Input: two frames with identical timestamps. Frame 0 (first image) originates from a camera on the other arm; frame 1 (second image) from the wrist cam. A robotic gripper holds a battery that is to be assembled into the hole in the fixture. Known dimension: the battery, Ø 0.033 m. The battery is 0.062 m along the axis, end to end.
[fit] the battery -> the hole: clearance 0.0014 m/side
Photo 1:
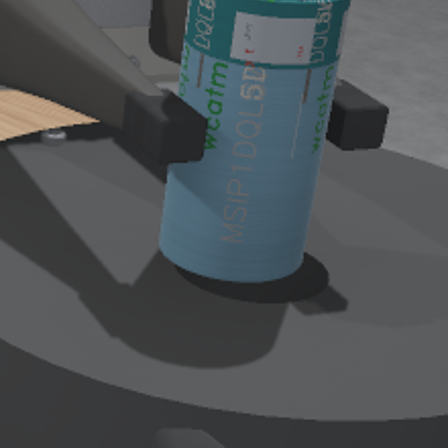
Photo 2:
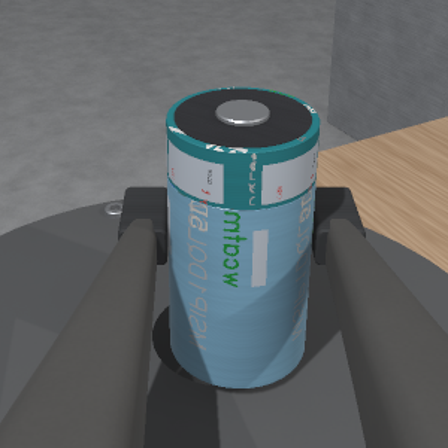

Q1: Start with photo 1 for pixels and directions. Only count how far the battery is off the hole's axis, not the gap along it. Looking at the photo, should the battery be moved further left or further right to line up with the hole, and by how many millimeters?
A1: Further right, 5.3 mm
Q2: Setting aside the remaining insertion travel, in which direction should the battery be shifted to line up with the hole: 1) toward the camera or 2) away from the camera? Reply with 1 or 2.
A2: 1
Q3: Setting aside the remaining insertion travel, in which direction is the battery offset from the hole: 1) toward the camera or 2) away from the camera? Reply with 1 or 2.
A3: 2
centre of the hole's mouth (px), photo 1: (251, 267)
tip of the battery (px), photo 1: (230, 251)
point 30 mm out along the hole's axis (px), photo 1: (271, 141)
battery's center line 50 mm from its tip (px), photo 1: (264, 32)
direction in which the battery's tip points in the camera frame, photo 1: [-0.07, 0.83, 0.55]
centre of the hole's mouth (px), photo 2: (222, 333)
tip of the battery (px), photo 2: (237, 339)
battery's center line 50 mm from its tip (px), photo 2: (241, 160)
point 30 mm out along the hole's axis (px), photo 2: (224, 233)
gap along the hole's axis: 2.2 mm
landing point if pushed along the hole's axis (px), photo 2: (236, 346)
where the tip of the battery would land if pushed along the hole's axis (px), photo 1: (228, 260)
